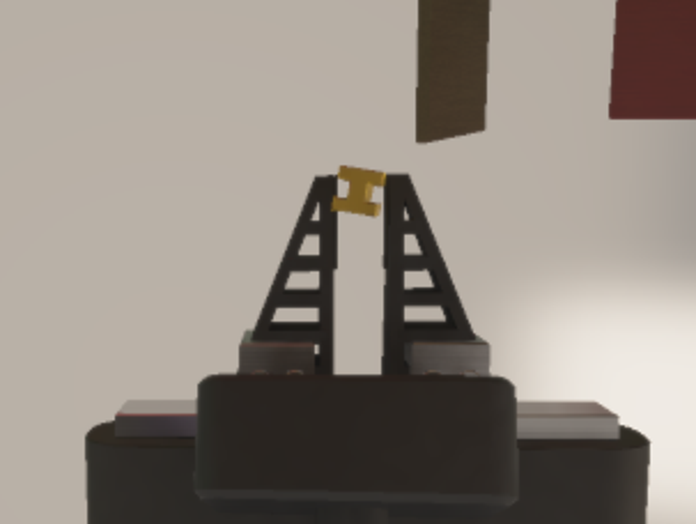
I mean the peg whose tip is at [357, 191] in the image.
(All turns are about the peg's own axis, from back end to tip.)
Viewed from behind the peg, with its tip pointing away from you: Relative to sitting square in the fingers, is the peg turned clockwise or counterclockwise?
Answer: Counterclockwise
